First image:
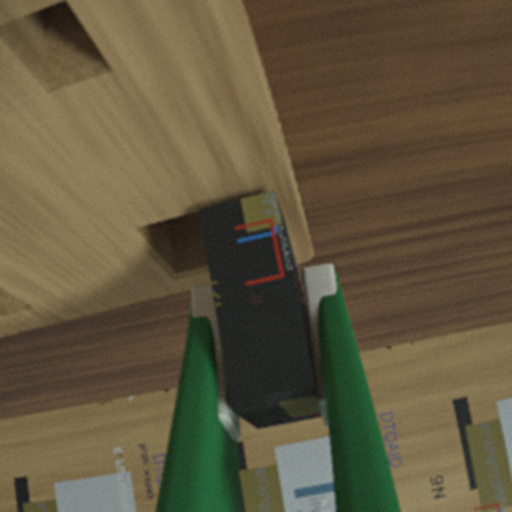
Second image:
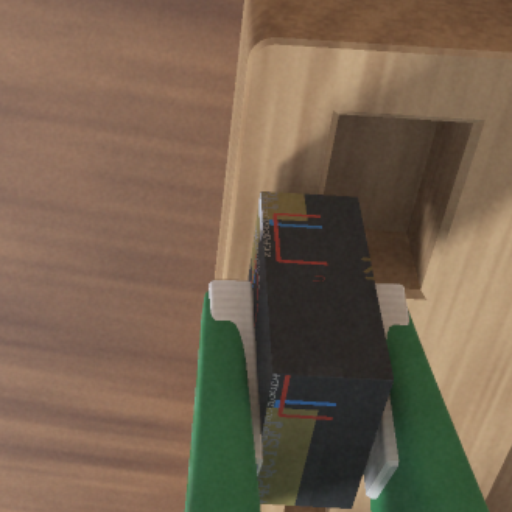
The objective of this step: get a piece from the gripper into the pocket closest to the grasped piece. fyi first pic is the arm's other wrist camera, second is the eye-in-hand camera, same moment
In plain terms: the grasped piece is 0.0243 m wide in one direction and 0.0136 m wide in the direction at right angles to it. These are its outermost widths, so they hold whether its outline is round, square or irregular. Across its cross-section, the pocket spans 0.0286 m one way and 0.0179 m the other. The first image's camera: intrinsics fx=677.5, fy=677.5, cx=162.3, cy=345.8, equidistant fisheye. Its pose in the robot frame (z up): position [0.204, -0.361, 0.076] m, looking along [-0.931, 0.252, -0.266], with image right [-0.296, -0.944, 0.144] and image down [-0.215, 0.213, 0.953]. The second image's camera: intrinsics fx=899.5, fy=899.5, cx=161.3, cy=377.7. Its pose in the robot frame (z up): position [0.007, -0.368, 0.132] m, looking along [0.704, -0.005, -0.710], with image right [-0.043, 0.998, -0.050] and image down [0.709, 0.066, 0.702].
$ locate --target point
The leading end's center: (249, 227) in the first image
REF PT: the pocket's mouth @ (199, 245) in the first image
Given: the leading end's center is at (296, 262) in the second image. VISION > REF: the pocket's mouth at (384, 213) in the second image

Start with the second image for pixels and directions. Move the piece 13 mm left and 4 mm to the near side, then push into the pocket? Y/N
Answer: No. That move goes the wrong way. Shift the piece 13 mm right and 4 mm to the near side. Then push it straight in.
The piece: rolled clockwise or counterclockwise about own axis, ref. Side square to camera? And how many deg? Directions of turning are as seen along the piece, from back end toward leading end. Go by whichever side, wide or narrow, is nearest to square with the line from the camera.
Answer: clockwise, 13 degrees
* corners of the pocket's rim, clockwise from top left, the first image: (133, 230), (226, 206), (254, 259), (176, 278)
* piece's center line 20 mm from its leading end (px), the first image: (268, 328)
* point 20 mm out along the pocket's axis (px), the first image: (215, 340)
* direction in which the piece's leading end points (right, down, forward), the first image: [-0.13, -0.95, 0.28]
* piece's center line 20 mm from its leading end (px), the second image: (305, 356)
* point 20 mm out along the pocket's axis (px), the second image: (403, 302)
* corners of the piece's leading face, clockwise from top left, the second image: (260, 190), (358, 196), (327, 325), (241, 320)
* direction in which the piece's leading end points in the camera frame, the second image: [0.04, -0.72, 0.70]
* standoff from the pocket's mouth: 2 mm
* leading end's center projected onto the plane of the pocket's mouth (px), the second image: (295, 253)
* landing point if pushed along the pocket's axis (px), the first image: (247, 216)
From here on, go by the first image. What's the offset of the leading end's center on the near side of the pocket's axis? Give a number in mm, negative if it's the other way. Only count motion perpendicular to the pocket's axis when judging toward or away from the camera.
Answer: 10
